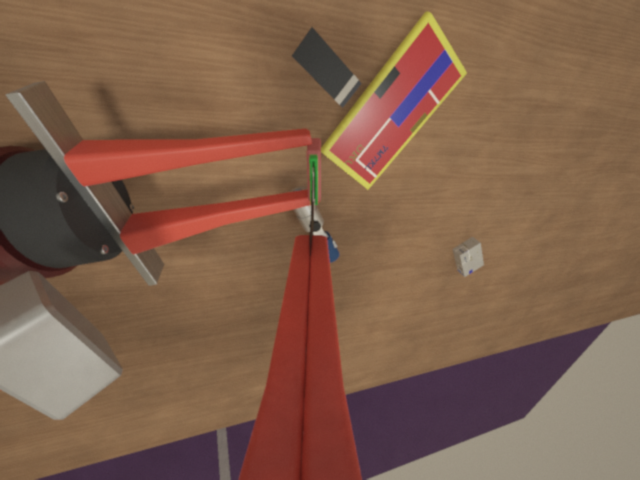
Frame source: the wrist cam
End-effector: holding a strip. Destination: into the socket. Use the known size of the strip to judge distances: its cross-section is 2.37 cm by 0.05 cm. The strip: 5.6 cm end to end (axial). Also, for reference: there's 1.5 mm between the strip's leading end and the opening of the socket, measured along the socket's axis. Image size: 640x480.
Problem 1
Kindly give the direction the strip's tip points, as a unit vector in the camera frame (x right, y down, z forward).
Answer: [0.00, -0.65, 0.76]

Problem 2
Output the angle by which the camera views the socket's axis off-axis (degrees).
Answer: 30

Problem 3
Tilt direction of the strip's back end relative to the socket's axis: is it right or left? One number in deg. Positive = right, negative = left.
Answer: 0

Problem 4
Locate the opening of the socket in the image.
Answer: (313, 183)

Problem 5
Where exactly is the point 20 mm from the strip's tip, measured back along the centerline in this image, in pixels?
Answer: (312, 206)

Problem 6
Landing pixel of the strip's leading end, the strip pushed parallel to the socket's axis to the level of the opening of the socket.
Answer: (313, 183)

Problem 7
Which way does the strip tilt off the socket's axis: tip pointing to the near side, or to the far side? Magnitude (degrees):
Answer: 0°

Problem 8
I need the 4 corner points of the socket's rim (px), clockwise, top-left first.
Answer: (312, 161), (314, 161), (315, 203), (313, 203)

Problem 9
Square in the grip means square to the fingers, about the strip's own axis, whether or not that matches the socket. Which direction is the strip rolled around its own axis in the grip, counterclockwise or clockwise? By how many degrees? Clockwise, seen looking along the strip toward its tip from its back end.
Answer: 0°

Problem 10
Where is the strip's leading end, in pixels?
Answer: (313, 184)
